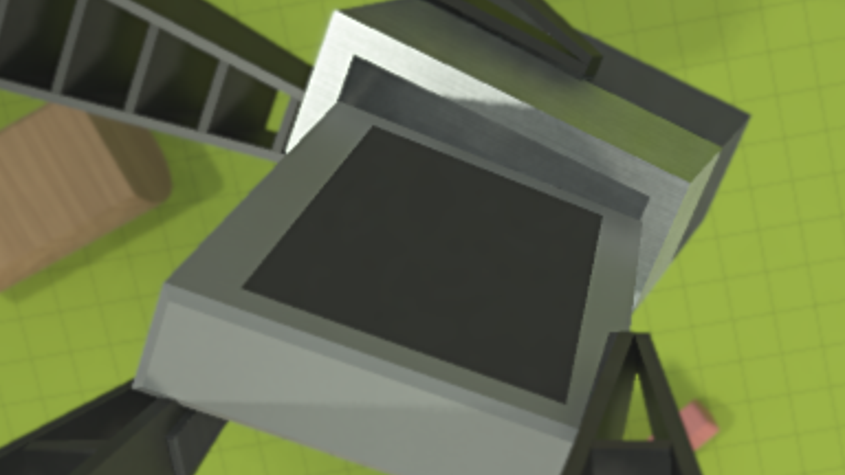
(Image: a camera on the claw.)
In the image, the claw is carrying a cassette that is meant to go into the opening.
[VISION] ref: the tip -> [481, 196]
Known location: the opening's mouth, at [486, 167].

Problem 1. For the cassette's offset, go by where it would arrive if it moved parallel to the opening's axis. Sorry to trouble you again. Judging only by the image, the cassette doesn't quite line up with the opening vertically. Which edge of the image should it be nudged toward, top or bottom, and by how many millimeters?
Top, 3 mm
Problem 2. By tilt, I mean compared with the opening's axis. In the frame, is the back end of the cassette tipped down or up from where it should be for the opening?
down
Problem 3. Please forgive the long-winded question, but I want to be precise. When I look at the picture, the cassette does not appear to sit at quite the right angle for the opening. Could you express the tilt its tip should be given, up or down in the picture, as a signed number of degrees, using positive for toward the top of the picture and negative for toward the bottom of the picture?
-5°
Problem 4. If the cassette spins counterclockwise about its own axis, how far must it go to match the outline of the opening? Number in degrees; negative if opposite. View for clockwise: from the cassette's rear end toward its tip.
-1
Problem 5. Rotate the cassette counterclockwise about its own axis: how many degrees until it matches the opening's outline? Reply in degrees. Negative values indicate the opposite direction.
-1
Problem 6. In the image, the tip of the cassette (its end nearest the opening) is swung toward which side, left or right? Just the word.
left
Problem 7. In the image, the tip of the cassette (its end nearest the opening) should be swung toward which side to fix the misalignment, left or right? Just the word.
right
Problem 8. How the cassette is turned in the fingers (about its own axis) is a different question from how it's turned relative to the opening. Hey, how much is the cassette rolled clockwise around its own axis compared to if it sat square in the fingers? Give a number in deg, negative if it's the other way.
24
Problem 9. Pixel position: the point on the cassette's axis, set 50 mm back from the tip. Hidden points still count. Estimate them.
[413, 344]
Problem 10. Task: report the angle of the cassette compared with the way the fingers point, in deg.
5°
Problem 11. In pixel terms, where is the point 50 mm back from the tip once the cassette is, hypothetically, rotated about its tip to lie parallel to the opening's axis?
[324, 300]
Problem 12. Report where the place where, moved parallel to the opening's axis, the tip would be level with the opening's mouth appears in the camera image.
[490, 191]
